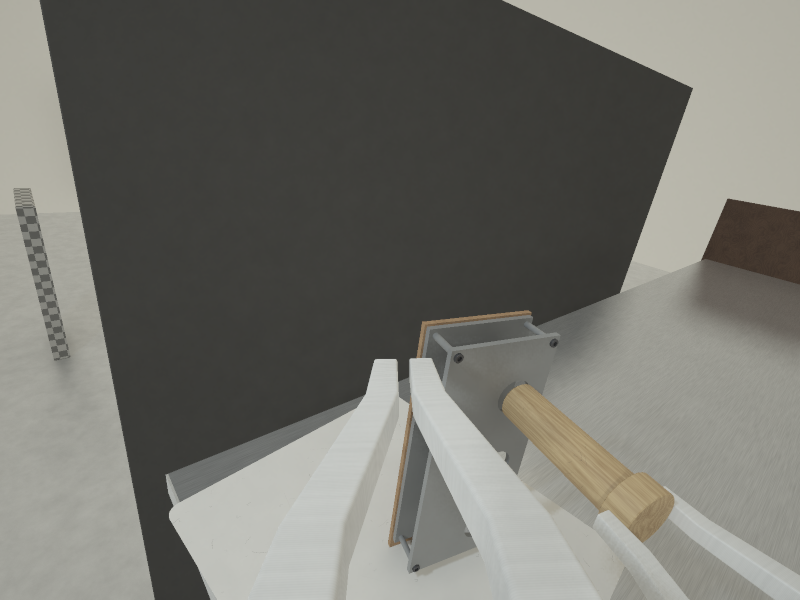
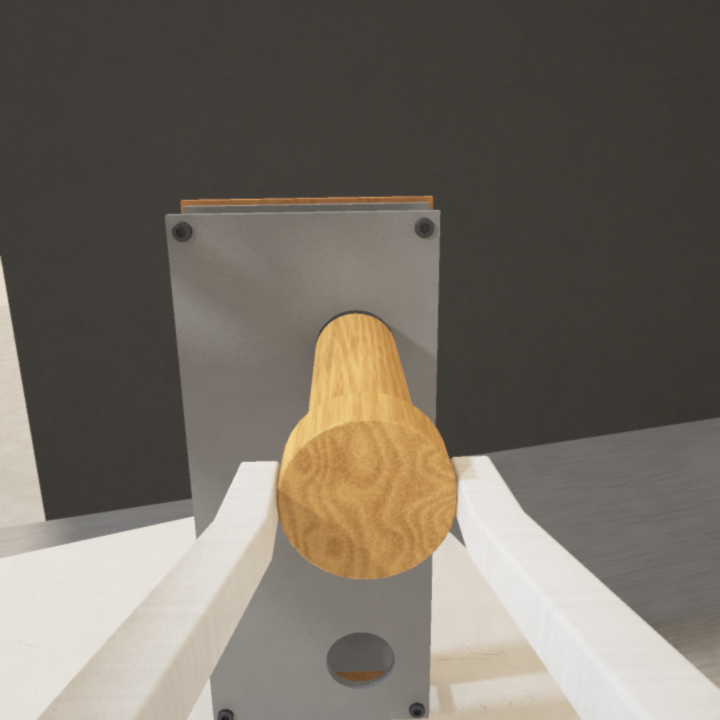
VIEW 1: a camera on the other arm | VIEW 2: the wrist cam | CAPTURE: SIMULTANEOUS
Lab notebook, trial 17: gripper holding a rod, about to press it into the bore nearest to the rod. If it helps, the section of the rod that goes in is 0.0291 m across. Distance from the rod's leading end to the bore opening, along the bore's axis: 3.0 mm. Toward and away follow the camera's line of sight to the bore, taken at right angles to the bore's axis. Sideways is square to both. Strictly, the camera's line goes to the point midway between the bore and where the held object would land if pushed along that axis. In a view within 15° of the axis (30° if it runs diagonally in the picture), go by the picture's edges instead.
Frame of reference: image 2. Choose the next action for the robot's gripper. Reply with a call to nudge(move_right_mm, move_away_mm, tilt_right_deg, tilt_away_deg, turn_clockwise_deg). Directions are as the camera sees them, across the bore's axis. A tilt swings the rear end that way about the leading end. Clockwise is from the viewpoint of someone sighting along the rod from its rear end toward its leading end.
nudge(0.0, 0.1, 0, 0, 0)
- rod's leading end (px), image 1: (516, 399)
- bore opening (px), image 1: (513, 396)
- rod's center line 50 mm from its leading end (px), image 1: (566, 445)
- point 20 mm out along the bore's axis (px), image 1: (531, 413)
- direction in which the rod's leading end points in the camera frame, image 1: [-0.42, -0.41, 0.81]
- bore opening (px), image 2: (355, 349)
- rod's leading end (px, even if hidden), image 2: (356, 351)
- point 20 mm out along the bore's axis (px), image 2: (357, 366)
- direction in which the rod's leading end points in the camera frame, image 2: [-0.03, -0.31, 0.95]
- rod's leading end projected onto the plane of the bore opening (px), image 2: (355, 349)
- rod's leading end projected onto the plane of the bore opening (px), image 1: (513, 396)
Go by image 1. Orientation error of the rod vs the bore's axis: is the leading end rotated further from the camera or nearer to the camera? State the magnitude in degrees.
0 degrees
